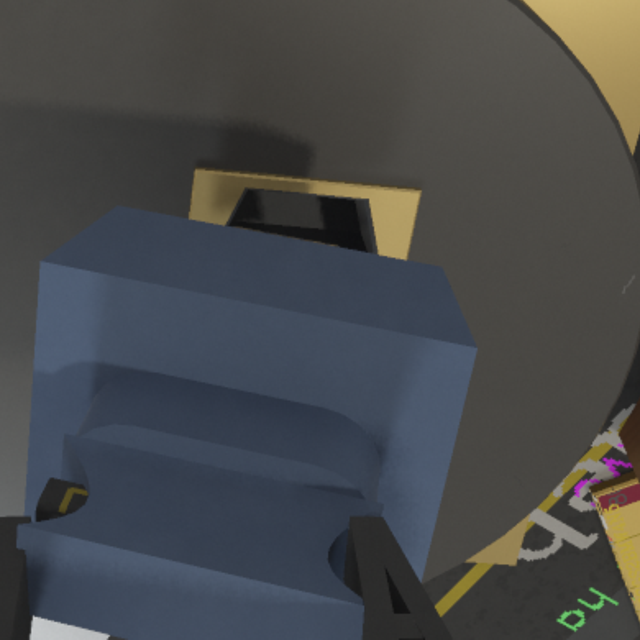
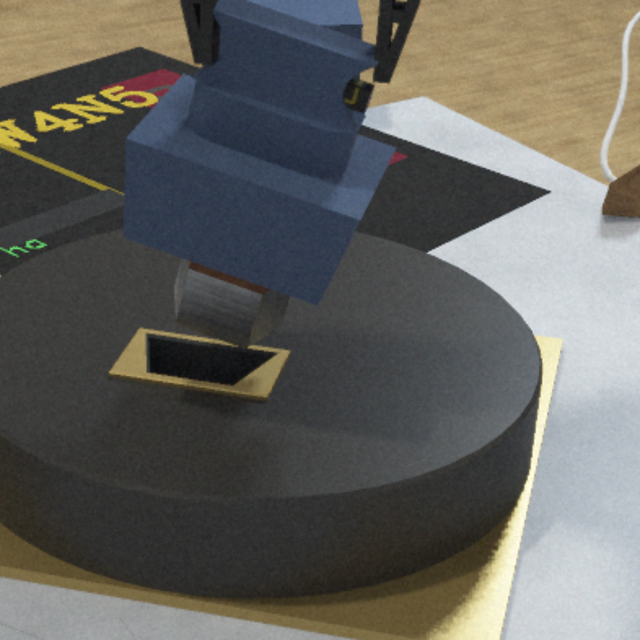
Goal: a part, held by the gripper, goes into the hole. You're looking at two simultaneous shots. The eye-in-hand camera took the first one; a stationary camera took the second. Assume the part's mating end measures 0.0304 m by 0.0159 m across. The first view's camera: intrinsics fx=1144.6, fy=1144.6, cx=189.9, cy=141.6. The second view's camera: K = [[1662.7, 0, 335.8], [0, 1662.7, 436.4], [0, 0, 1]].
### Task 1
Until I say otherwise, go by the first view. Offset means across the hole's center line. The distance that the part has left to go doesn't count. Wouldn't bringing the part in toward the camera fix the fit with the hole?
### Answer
No

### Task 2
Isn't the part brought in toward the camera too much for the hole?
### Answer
Yes

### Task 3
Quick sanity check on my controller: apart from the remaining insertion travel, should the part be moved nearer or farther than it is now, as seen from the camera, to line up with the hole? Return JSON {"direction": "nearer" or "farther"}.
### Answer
{"direction": "farther"}

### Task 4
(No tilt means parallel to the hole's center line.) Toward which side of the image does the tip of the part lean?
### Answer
Right

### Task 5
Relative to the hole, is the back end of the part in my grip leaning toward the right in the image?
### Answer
No

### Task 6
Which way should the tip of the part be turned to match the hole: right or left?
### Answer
Left

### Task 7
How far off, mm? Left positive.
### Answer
4.5 mm

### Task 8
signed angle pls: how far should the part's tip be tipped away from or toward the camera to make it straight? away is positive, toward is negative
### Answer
-4°

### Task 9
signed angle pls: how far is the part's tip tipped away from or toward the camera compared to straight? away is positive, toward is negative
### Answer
+4°
